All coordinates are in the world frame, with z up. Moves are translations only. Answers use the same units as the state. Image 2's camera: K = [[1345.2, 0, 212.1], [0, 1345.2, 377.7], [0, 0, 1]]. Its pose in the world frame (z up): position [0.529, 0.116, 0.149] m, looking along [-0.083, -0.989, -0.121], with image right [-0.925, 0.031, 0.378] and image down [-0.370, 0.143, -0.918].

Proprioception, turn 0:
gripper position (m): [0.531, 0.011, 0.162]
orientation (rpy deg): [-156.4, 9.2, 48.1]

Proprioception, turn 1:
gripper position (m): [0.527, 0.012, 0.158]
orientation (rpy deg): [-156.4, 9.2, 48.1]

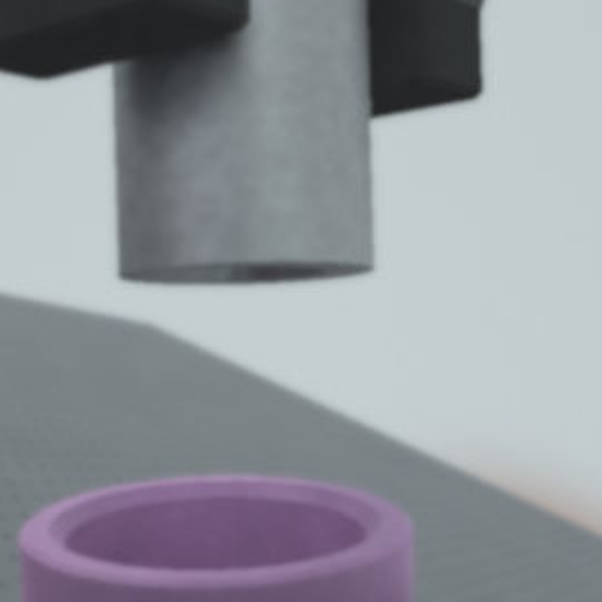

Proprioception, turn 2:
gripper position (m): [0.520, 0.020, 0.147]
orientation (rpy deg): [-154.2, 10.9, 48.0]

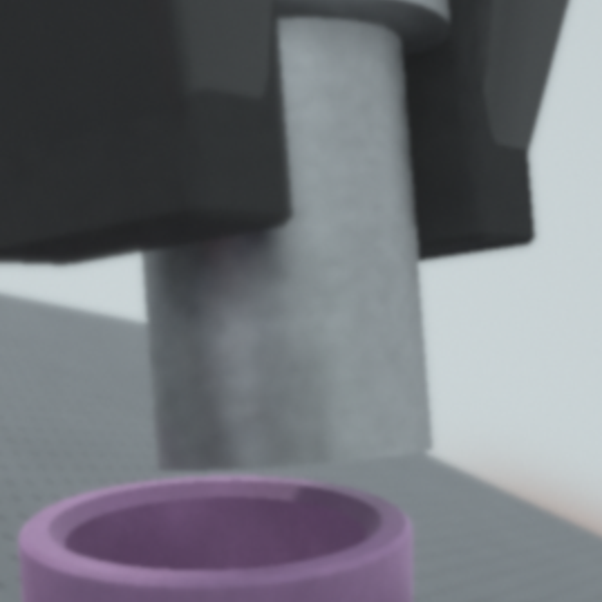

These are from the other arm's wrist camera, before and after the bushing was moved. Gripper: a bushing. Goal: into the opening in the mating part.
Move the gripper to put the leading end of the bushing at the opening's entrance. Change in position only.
[0.004, 0.001, -0.006]
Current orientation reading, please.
[-154.2, 10.9, 48.0]
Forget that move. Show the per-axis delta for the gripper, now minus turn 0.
[-0.011, 0.009, -0.015]
